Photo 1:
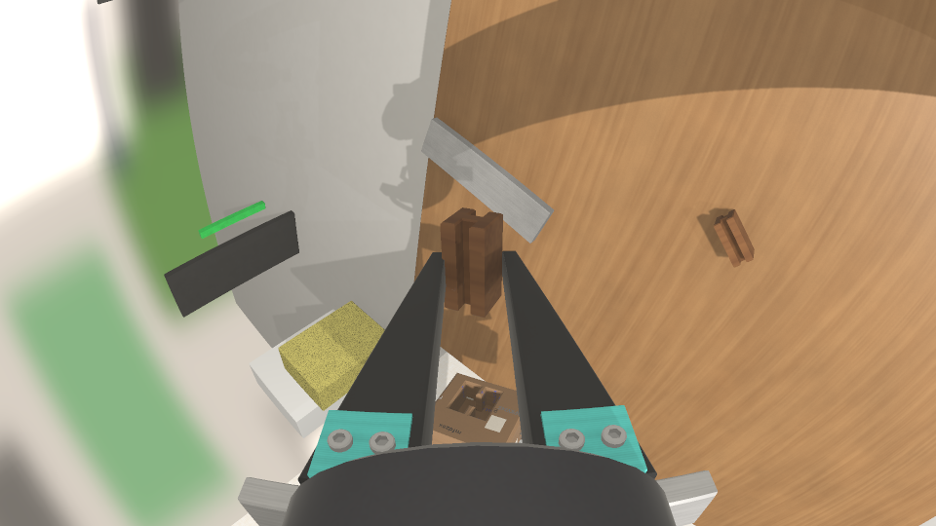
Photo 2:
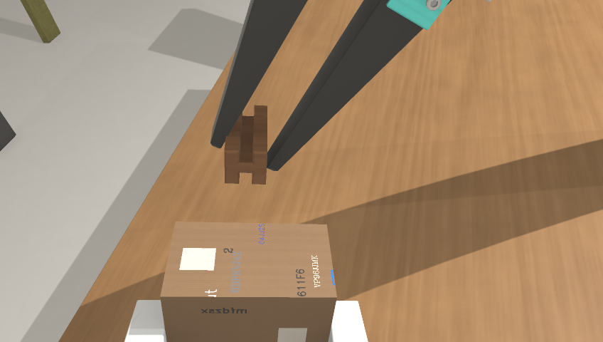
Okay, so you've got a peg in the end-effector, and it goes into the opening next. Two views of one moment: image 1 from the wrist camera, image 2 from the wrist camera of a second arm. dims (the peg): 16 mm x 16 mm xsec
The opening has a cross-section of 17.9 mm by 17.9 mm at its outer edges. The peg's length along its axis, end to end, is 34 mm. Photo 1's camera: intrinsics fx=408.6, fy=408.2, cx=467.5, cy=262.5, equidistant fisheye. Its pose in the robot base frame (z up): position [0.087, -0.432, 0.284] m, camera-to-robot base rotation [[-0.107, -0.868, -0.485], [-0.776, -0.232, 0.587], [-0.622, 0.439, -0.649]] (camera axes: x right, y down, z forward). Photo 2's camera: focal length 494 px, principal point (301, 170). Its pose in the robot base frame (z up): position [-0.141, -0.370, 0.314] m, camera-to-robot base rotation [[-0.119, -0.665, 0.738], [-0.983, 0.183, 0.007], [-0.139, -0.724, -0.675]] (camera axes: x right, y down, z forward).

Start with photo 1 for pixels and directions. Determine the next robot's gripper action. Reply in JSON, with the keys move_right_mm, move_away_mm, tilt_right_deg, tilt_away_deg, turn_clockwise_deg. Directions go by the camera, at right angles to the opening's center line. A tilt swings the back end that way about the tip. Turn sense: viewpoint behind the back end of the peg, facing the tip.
{"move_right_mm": 0.0, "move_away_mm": 0.4, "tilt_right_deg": 0, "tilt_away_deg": 0, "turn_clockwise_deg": 0}
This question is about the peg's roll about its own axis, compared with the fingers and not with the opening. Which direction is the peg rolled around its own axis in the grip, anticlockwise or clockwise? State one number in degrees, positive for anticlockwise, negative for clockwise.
-25
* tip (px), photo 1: (473, 302)
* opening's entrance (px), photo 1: (475, 399)
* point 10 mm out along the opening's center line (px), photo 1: (475, 384)
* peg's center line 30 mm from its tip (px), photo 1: (472, 228)
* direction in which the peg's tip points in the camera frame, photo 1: [0.02, 0.88, 0.47]
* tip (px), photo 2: (245, 168)
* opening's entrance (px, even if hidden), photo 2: (239, 281)
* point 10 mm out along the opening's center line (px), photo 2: (240, 255)
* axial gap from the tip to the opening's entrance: 53.4 mm
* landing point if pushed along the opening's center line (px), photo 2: (240, 280)
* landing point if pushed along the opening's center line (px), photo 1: (475, 400)
